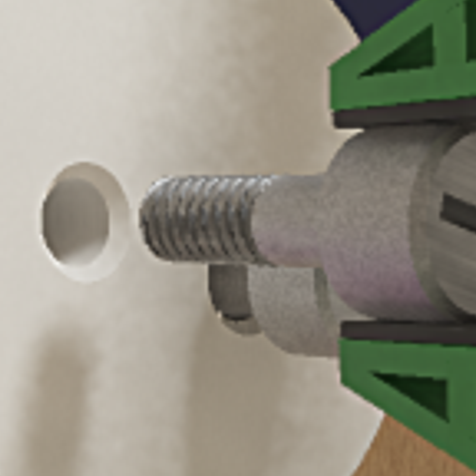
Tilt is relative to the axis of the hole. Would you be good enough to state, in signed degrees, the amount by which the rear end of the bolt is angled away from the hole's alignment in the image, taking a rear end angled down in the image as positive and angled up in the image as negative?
+2°
